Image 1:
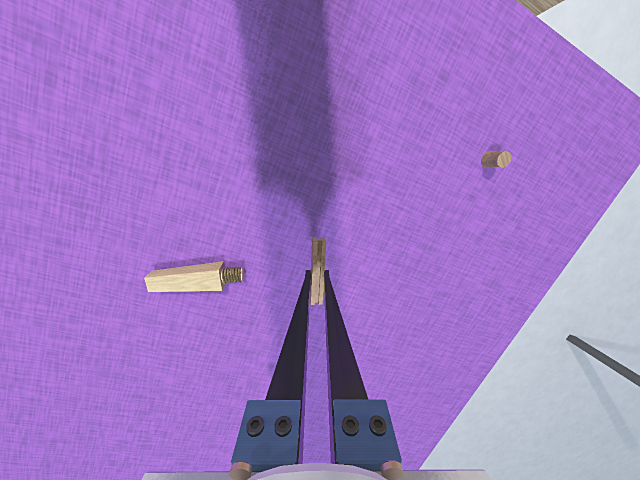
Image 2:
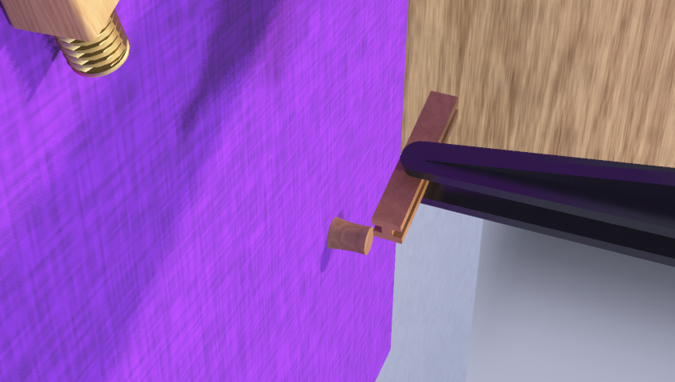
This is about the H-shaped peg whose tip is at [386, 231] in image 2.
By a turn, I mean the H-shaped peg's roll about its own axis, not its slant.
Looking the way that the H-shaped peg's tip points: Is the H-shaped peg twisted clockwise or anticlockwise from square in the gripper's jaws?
Anticlockwise
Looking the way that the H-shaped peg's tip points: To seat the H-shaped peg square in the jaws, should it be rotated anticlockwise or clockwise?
Clockwise
